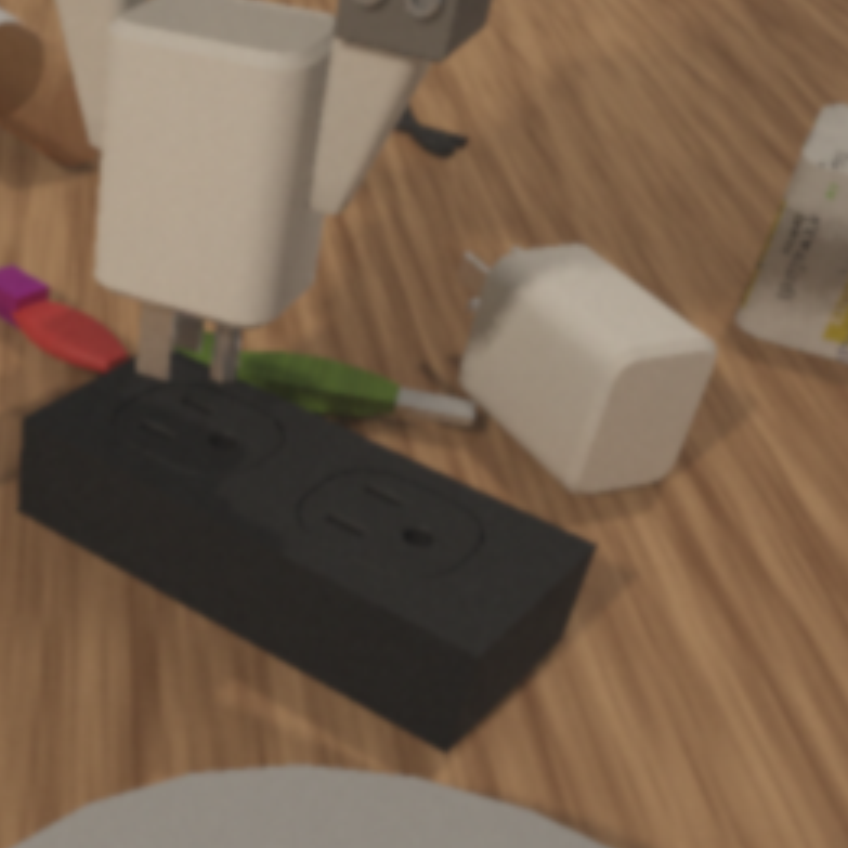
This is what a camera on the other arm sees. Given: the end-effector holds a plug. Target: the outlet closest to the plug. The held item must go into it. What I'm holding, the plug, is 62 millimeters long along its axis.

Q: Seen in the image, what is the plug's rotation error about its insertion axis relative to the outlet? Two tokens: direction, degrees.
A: anticlockwise 10.4
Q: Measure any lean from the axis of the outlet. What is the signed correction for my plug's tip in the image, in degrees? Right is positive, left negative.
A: -1.6°
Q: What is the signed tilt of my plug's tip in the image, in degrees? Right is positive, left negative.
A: 1.6°
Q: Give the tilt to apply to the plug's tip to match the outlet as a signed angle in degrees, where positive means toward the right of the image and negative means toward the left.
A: -1.6°
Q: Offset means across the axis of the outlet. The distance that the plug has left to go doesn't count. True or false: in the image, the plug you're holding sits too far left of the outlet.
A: True
